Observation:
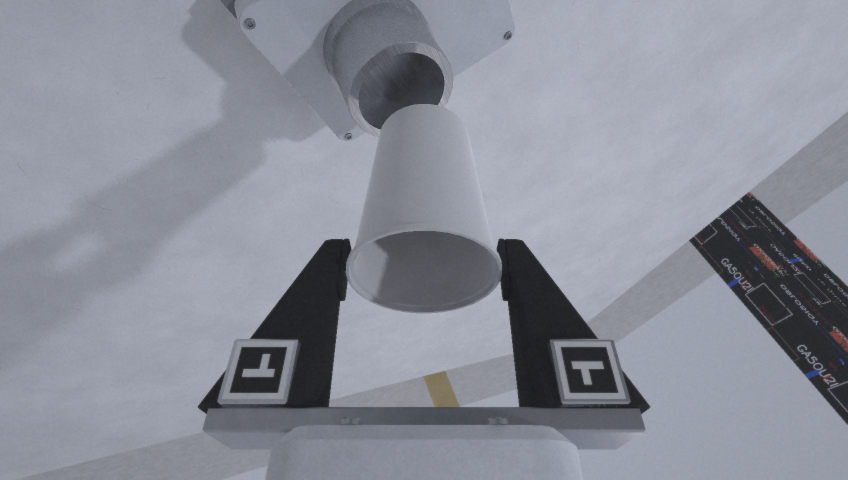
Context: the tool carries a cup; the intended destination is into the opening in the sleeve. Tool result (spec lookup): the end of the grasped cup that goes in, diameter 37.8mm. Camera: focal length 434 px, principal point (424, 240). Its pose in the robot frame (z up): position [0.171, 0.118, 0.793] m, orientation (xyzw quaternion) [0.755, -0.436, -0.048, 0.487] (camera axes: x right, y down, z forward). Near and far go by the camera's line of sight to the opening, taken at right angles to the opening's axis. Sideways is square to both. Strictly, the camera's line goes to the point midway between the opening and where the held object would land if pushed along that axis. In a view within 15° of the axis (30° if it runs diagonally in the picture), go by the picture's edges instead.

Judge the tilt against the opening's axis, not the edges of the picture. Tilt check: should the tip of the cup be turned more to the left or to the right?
left
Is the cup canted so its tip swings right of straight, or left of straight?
Right
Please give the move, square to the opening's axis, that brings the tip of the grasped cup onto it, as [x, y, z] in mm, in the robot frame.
[3.1, 2.9, 0.0]
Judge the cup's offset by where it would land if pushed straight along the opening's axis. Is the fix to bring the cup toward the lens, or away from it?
Toward the lens, 4.0 mm.
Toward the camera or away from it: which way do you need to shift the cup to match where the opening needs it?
Toward
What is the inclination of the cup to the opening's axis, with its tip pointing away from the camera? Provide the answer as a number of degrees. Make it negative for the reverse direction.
11
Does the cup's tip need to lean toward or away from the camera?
It needs to lean toward the camera.
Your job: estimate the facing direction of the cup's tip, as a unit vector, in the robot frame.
[0.19, -0.30, -0.93]
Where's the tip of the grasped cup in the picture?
(423, 141)
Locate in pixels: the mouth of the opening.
(402, 94)
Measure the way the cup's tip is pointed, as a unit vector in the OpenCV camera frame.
[0.00, -0.80, 0.60]
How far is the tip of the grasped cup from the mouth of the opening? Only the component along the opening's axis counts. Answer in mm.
27.1 mm
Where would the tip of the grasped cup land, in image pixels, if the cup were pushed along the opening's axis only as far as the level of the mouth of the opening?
(403, 102)
